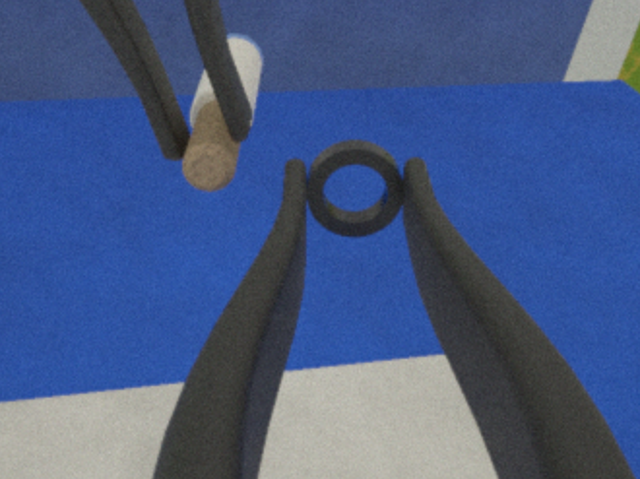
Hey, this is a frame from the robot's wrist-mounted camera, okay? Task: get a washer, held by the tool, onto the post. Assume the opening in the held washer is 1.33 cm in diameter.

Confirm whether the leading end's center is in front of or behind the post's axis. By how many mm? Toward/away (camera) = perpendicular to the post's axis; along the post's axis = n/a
in front, 2.5 mm
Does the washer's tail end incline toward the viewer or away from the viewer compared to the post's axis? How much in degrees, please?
0°
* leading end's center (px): (354, 183)
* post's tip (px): (207, 171)
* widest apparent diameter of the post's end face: 36 px
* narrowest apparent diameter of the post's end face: 32 px
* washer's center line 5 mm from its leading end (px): (355, 193)
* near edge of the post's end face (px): (208, 155)
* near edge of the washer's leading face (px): (358, 139)
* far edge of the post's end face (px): (207, 187)
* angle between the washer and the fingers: 0°
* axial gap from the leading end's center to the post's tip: 5.9 mm
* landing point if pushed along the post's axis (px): (352, 171)
